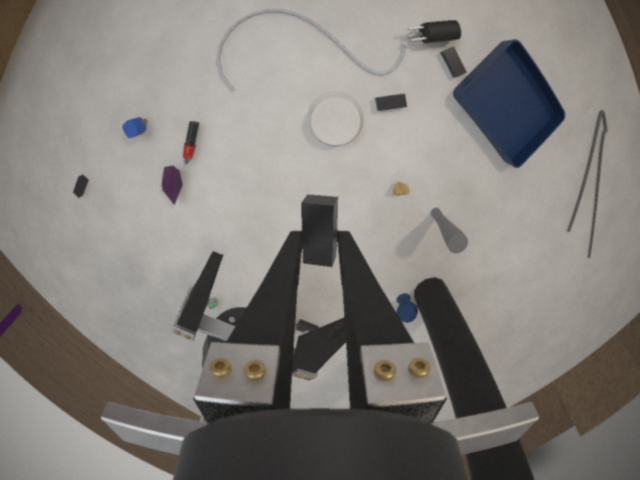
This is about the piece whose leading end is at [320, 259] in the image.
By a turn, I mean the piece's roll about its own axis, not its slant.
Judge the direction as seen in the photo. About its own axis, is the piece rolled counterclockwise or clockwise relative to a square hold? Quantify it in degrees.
13° clockwise
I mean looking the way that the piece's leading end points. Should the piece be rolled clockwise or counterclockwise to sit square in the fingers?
Counterclockwise
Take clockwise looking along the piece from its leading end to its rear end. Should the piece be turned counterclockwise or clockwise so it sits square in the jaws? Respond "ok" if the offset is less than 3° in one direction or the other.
Clockwise
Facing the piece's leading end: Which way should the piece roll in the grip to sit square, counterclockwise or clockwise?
Clockwise
